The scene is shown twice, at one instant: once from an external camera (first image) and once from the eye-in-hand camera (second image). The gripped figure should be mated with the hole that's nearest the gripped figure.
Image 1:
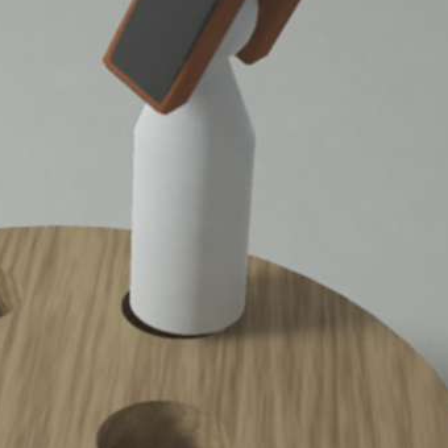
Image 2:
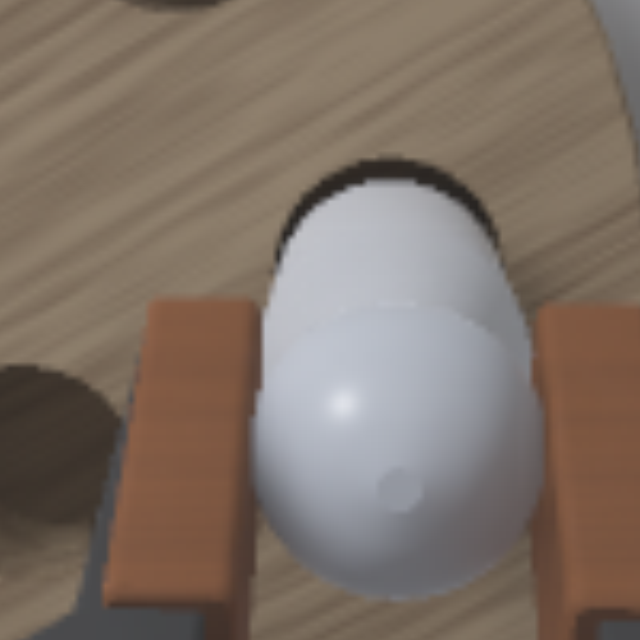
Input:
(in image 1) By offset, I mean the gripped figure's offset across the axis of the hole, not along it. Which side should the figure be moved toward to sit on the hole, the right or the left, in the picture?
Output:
left
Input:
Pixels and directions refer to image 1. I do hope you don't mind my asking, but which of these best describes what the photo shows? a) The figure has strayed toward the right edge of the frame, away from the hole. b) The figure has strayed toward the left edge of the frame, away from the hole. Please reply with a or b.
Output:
a
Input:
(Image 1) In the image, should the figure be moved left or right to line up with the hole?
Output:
Left
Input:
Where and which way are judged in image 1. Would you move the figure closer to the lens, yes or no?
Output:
No
